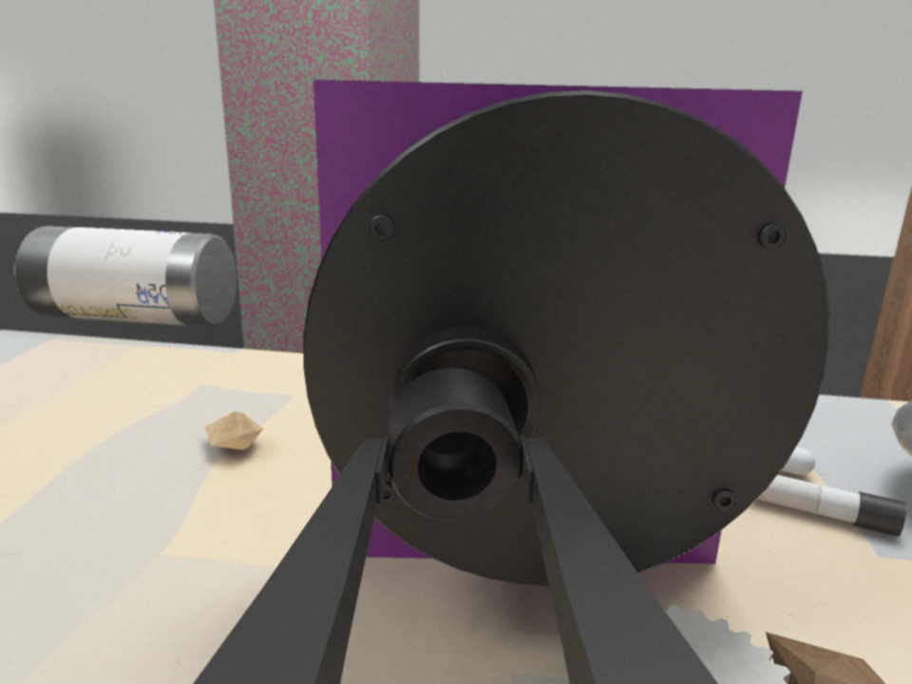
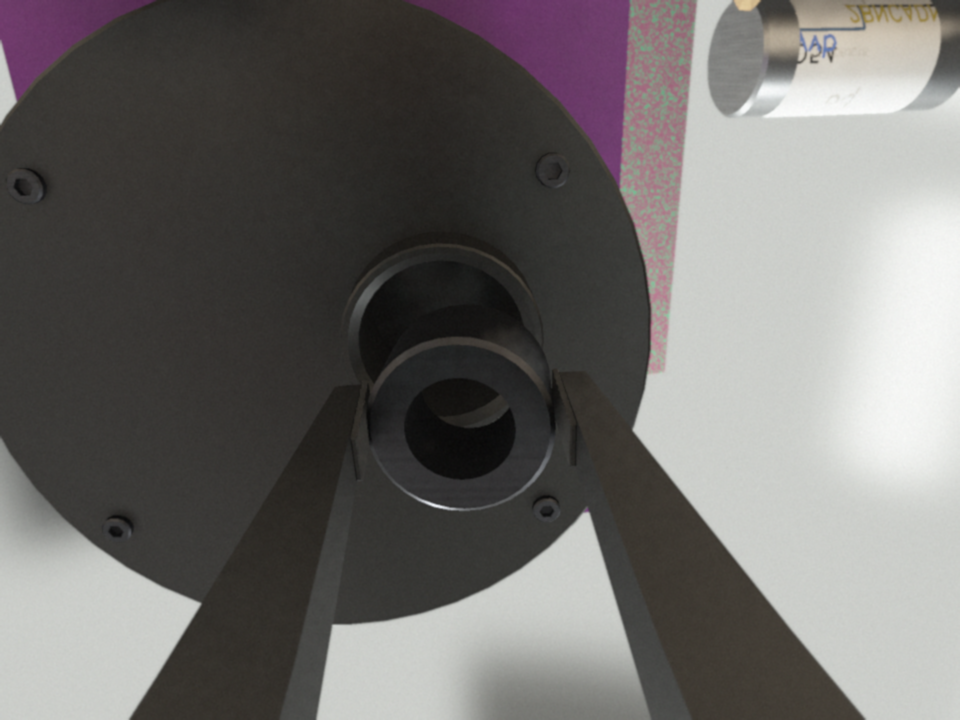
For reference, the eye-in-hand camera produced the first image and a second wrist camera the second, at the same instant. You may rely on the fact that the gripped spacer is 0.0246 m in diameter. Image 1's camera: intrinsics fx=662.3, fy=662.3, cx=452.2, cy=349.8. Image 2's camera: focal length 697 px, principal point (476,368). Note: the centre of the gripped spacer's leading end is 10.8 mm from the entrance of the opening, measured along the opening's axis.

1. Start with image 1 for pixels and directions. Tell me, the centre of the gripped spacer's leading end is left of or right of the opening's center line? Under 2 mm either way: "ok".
left
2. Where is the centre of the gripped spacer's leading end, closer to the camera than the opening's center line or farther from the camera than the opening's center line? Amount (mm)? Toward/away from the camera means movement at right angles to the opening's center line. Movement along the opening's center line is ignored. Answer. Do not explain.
closer, 2.3 mm
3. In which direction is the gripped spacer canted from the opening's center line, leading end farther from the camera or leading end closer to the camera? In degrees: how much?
closer, 3°
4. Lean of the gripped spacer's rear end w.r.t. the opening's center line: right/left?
right
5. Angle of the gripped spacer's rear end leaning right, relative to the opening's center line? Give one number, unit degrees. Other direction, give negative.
6
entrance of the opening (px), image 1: (466,411)
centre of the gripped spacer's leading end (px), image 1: (448,423)
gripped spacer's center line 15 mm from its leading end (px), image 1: (456,463)
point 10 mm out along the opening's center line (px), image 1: (467,432)
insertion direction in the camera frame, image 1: [0.00, -0.33, 0.94]
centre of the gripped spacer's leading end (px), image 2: (468,383)
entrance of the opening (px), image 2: (442,345)
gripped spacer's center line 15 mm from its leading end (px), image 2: (460,426)
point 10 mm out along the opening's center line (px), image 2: (442,369)
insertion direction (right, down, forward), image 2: [-0.05, -0.39, 0.92]
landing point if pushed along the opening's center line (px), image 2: (465,357)
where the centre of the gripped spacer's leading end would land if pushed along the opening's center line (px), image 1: (449,402)
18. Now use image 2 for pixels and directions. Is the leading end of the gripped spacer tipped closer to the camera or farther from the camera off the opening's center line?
farther
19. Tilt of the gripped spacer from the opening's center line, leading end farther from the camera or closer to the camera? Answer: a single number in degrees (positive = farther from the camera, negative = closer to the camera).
3
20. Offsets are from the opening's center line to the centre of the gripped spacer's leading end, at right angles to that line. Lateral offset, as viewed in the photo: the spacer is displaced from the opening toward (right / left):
Right
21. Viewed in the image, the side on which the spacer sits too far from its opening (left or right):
Right
